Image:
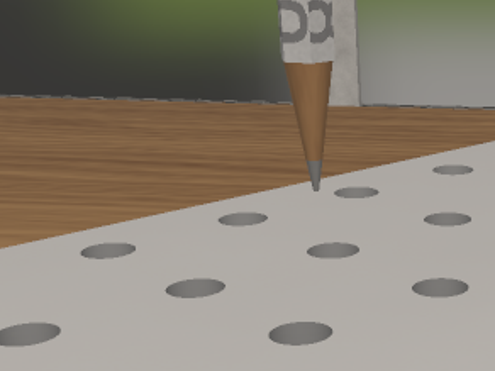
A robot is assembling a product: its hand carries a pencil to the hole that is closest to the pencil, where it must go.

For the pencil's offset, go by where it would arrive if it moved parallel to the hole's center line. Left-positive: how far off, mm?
-4.0 mm
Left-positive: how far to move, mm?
4.0 mm
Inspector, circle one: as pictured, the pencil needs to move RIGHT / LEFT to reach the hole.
Left
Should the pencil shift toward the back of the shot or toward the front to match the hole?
Toward the back
